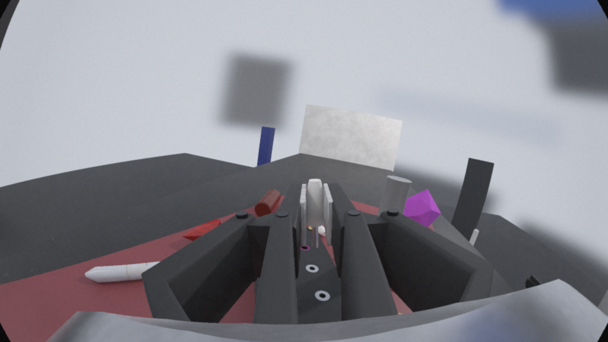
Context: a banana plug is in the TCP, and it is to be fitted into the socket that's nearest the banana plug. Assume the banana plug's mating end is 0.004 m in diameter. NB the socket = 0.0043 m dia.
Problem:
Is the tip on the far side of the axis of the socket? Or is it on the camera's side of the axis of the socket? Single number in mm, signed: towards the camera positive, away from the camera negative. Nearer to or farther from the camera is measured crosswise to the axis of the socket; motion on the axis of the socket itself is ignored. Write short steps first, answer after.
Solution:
Tip at (315, 247), socket at (312, 268)
Gap along the axis ≈ 19.8 mm
Pushed straight in, it lands at (310, 270)
Its miss has a component of 2.3 px towards the camera
Scale that way ≈ 0.82 px/mm
Offset = 2.3 / 0.82 = 2.8 mm
So: +2.8
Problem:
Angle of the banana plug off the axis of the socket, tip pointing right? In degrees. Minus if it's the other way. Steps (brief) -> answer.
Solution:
Tip at (315, 247)
30 mm back along its center line: (315, 205)
If it were straight, that would be at (323, 206)
The difference has a component of 8.5 px left
At about 1.63 px/mm, that's 8.5 / 1.63 = 5.2 mm
Its tail end leans asin(5.2 / 30) = 10° that way, so its tip points right
So: +10
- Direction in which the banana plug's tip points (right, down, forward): [0.02, 0.98, 0.19]
